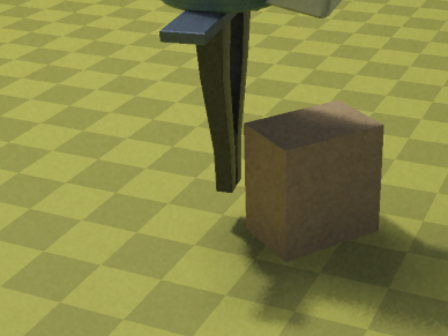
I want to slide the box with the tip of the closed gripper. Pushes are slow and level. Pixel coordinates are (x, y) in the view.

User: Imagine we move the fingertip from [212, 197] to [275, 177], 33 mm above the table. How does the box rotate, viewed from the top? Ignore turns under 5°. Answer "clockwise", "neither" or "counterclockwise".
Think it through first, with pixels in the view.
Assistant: In the view, it goes mostly right.
The center of mass is at [312, 178].
The push's line passes above the center of mass.
Pushing right, above the center of mass, turns it clockwise.
Answer: clockwise
